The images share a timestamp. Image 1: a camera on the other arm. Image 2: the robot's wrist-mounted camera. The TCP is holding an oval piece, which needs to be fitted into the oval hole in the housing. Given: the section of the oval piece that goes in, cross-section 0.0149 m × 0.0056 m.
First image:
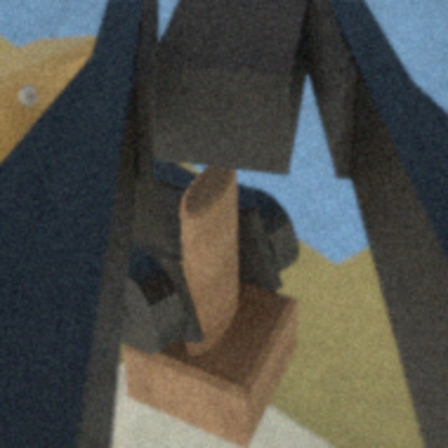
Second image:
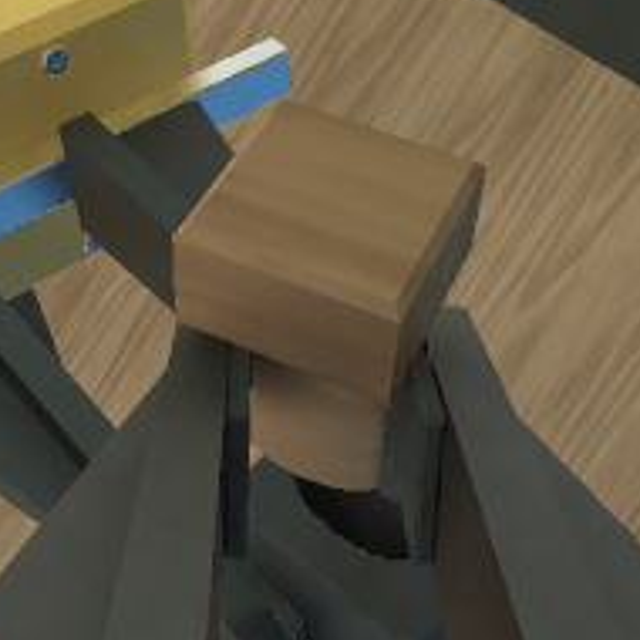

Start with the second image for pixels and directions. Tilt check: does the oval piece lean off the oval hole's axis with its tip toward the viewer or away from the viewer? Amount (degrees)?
0°

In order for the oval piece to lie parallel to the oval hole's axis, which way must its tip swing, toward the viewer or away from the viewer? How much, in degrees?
0°

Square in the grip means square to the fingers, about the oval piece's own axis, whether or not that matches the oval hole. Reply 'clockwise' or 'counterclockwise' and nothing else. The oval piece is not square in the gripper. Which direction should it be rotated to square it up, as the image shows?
counterclockwise

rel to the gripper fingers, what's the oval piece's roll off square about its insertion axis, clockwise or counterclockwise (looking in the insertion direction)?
clockwise

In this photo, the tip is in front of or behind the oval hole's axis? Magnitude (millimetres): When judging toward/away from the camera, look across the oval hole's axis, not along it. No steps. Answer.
In front, 1.5 mm

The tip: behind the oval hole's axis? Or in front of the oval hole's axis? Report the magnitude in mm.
In front, 1.5 mm

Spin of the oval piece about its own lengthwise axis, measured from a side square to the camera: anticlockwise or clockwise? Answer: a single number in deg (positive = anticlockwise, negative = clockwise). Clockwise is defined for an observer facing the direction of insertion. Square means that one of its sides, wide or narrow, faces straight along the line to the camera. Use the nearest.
-21

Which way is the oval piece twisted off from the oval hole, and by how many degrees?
Counterclockwise, 15°

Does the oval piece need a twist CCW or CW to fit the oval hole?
It needs a 15° twist CW.

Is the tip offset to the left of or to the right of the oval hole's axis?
Left
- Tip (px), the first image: (209, 183)
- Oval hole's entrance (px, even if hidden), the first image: (241, 113)
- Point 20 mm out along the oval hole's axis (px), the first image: (242, 220)
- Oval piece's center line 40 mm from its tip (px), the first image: (214, 374)
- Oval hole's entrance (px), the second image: (356, 508)
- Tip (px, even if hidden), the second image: (312, 460)
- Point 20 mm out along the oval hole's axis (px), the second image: (370, 401)
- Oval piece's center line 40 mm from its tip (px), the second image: (334, 193)
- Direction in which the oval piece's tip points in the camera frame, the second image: [-0.01, 0.72, 0.70]
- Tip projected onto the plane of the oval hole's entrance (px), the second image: (308, 514)
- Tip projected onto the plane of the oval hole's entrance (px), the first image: (207, 125)

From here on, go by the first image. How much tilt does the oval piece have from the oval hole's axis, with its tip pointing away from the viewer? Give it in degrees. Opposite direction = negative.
0
